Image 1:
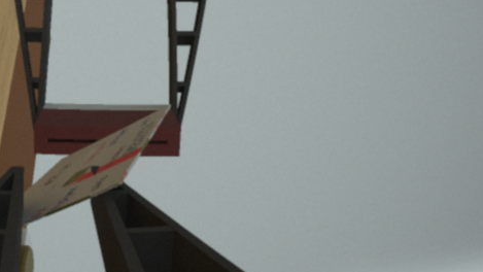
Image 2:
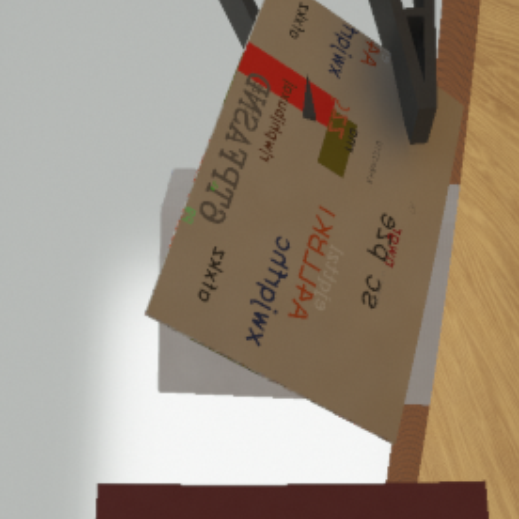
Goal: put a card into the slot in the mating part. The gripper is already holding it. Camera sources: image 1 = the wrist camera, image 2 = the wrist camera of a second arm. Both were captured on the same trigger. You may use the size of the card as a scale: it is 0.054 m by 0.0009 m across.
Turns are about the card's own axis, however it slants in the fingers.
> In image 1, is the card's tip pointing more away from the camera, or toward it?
away
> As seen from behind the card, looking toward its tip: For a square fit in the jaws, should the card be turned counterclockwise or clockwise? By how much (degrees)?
clockwise, 32°
